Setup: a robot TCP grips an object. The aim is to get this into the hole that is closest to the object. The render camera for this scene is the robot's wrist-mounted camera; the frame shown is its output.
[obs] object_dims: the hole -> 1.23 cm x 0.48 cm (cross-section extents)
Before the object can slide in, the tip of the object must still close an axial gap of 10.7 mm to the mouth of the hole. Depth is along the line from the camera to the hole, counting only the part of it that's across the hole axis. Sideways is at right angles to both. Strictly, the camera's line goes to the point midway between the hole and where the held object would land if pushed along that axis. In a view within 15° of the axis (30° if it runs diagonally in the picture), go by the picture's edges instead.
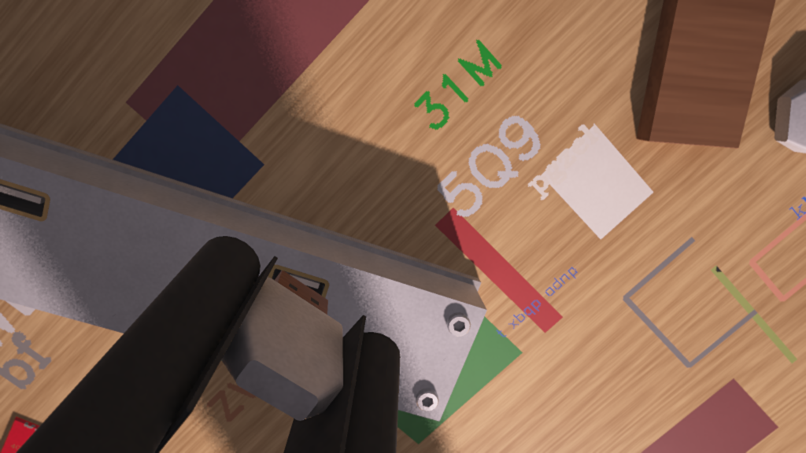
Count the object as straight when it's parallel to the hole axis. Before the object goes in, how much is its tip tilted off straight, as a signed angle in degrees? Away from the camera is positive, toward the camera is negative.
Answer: +4°
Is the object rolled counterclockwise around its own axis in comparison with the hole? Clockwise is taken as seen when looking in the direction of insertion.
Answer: No
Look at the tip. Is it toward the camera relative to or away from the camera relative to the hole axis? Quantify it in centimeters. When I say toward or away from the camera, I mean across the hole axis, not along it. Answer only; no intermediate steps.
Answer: Toward, 0.30 cm
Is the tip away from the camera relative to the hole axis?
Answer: No
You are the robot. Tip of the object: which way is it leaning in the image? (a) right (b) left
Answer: b
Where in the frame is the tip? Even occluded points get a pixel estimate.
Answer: (299, 293)
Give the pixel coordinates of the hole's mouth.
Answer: (297, 284)
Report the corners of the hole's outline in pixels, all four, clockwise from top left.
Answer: (275, 268), (325, 283), (319, 301), (269, 286)
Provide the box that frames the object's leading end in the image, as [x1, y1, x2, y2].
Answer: [270, 269, 328, 316]
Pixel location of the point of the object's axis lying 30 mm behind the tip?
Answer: (284, 359)
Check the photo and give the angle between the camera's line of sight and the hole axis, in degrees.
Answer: 23 degrees
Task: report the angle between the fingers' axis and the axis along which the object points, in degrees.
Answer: 14 degrees
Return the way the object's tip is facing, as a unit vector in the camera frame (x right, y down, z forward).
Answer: [-0.12, -0.22, 0.97]
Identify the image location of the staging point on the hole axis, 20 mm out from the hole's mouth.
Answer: (282, 322)
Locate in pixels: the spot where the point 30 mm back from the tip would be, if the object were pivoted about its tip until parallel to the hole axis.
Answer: (271, 367)
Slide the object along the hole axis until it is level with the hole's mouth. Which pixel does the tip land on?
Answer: (306, 275)
